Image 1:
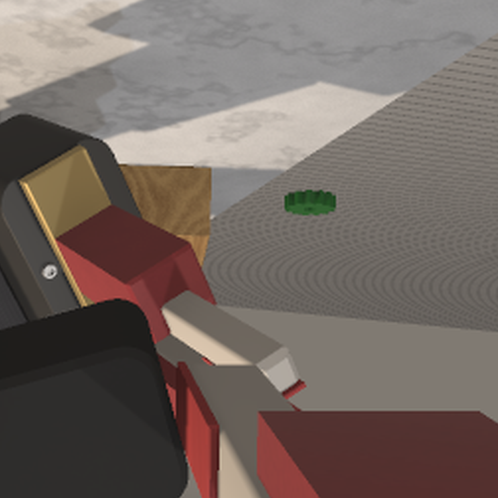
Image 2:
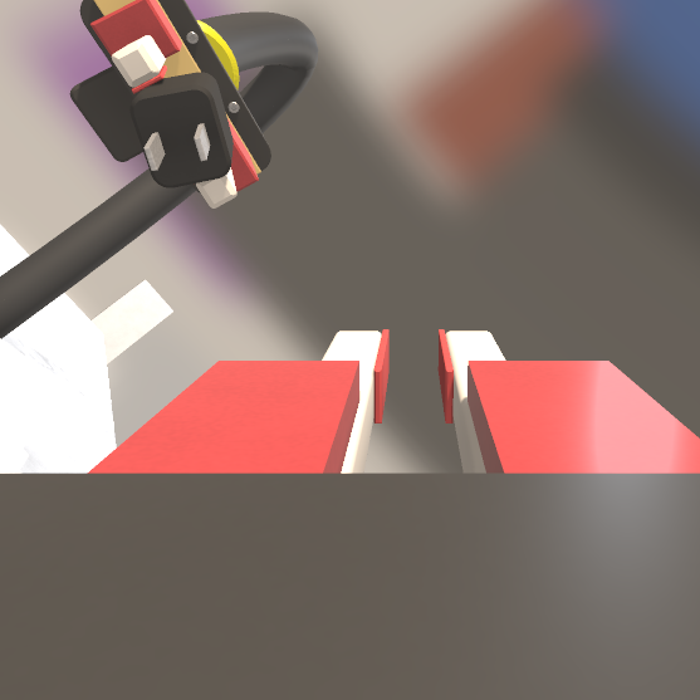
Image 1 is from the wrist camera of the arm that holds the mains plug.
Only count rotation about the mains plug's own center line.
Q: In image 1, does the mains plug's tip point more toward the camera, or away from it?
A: Away

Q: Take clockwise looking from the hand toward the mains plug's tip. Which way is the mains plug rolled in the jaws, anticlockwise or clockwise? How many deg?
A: 16 degrees anticlockwise
